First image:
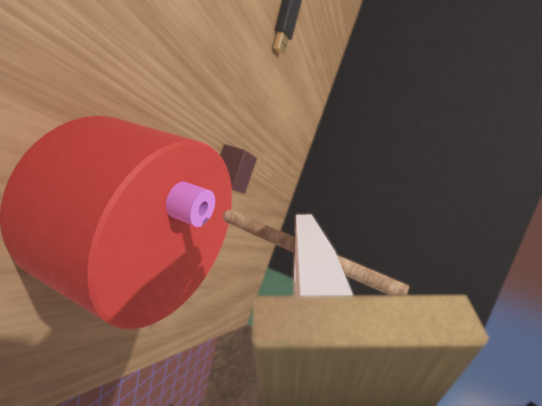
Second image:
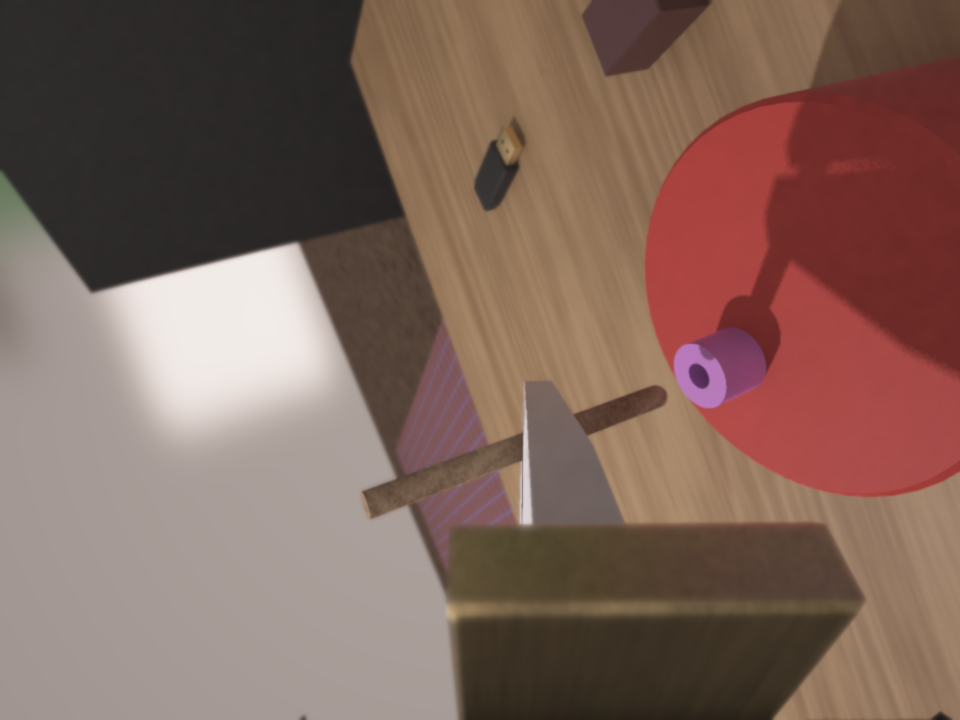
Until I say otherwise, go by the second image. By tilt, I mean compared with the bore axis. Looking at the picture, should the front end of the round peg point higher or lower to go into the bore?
higher
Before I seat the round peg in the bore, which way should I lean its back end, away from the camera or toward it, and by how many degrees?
Away from the camera, by 3 degrees.
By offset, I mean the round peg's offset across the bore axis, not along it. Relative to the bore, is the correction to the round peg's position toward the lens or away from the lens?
Toward the lens
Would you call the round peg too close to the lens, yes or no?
No
